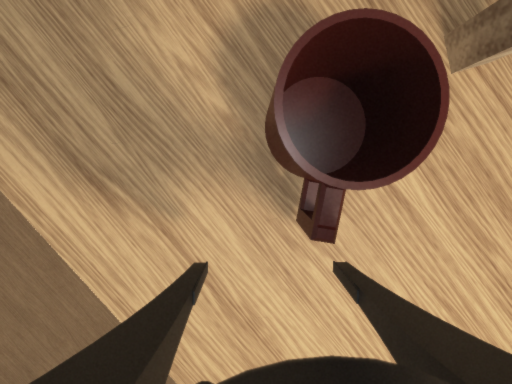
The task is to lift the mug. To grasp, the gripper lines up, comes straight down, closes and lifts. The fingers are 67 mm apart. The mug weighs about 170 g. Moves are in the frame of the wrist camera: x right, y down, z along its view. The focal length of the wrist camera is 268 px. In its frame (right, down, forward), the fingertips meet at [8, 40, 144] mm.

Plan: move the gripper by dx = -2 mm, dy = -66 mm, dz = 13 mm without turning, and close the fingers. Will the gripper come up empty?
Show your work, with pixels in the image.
Open fingertips: [208, 148] and [322, 148]
Their height above the table: 31 mm
Way in: clear.
The fingers overlap it by 47 mm from their tips.
Width at the pads: 6 mm
Once gripped, the pads press on it head-on.
Weight: about 170 g
Center of mass: [328, 130], 31 mm horizontally from the middle of where it's gripped
The pads can hold that.
Answer: No.
